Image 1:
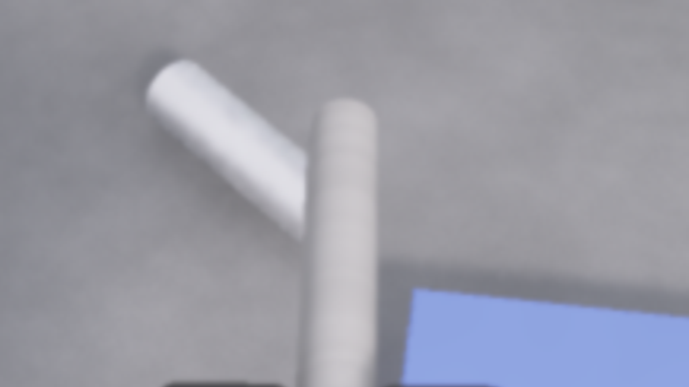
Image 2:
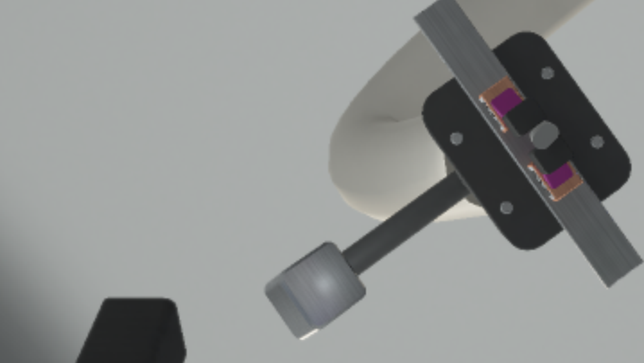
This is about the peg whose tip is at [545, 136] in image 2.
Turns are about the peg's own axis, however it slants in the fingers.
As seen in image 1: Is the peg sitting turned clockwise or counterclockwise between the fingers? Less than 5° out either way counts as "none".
Clockwise

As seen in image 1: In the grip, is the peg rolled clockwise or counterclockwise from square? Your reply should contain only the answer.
Clockwise

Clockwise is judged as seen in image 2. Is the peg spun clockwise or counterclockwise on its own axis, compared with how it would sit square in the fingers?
Counterclockwise
